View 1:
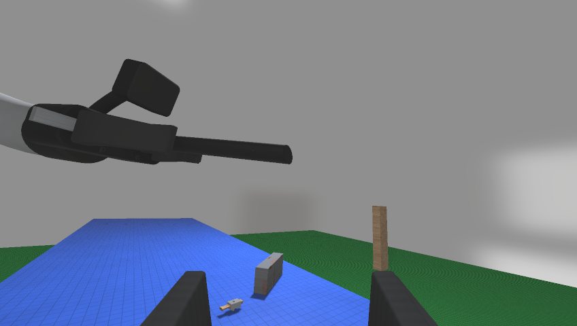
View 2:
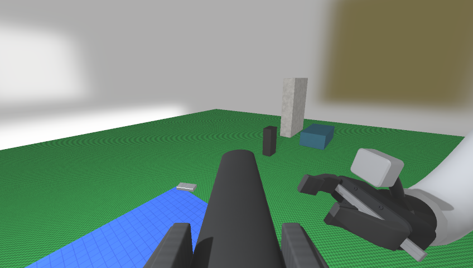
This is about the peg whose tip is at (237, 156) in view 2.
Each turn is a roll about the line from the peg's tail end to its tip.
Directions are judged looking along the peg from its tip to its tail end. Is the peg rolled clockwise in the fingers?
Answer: yes

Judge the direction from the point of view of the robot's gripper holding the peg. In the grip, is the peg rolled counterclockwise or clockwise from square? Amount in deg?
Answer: counterclockwise, 4.3°

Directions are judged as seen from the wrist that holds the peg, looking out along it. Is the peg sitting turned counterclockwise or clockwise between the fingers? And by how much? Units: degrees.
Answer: counterclockwise, 4.3°
